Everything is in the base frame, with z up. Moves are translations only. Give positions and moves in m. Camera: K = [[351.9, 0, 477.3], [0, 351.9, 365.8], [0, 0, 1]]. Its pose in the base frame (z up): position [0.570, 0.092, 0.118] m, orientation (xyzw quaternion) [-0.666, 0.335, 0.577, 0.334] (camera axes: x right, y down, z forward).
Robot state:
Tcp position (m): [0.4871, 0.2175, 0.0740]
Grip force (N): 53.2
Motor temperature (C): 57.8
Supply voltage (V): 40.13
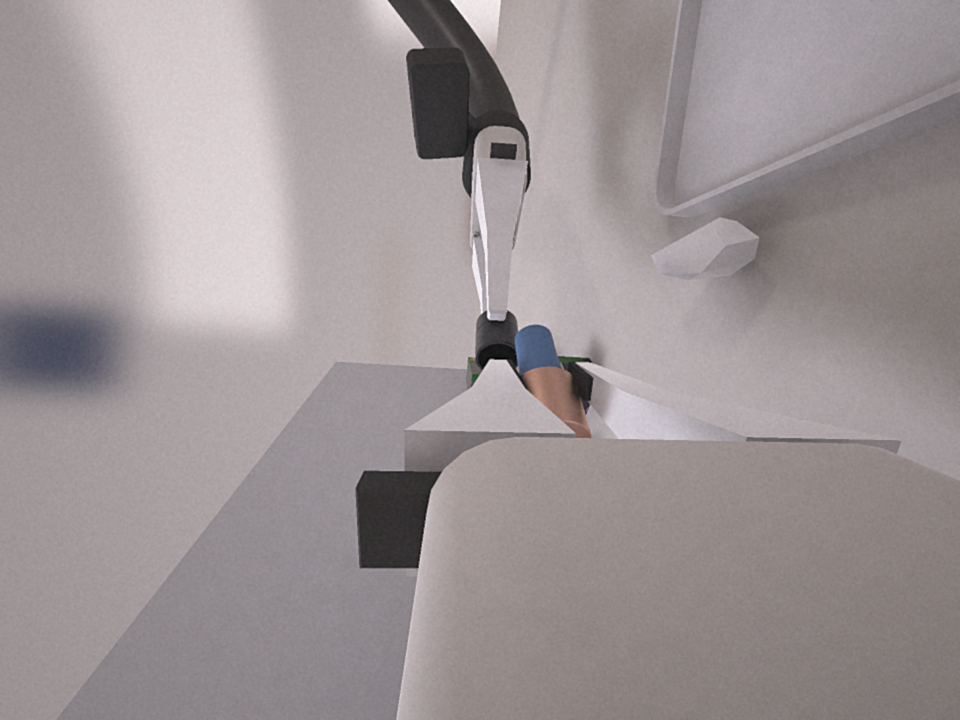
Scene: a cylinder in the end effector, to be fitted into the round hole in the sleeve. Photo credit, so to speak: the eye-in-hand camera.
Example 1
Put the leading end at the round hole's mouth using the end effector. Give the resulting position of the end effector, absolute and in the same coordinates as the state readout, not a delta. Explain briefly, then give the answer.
Now at [0.4871, 0.2175, 0.0740]
Move by [-0.0191, 0.0085, 0.0133]
x: 0.4871 - 0.0191 = 0.4680
y: 0.2175 + 0.0085 = 0.2260
z: 0.0740 + 0.0133 = 0.0873
=> [0.4680, 0.2260, 0.0873]
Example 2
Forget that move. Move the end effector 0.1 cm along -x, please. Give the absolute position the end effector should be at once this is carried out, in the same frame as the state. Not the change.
[0.4861, 0.2175, 0.0740]
